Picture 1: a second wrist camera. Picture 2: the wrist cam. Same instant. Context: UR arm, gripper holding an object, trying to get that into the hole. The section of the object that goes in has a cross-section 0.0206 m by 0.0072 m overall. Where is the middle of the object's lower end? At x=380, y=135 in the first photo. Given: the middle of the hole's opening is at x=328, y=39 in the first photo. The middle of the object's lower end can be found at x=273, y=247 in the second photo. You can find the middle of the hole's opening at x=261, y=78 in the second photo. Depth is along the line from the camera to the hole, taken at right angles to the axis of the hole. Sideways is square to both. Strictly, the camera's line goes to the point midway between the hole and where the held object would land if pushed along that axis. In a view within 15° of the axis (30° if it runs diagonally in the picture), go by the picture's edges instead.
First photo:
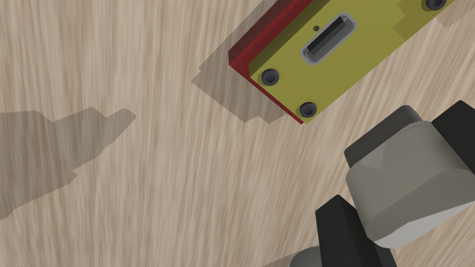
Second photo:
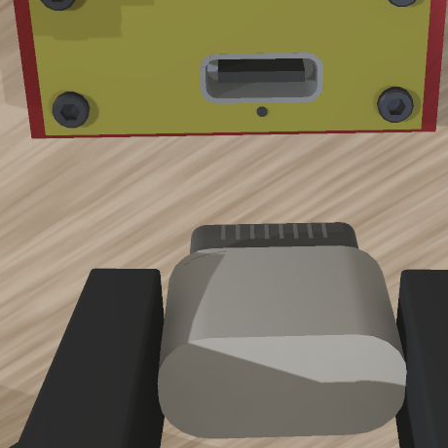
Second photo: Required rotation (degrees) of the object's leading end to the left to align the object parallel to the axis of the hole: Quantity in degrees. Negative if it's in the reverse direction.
0
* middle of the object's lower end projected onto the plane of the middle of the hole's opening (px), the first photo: x=328, y=39
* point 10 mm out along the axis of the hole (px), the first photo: x=334, y=50
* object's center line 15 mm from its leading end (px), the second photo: x=278, y=316
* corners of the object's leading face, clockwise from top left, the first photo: x=340, y=152, x=406, y=101, x=422, y=118, x=357, y=166

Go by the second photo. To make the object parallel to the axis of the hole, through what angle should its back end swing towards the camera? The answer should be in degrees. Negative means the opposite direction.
0
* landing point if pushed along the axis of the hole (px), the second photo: x=260, y=78
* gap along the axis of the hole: 63 mm
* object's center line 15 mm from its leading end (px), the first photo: x=400, y=172

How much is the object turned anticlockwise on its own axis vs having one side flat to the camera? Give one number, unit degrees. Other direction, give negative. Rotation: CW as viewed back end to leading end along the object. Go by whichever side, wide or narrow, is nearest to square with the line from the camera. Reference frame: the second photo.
-3
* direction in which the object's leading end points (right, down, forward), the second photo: [-0.04, -0.45, 0.89]
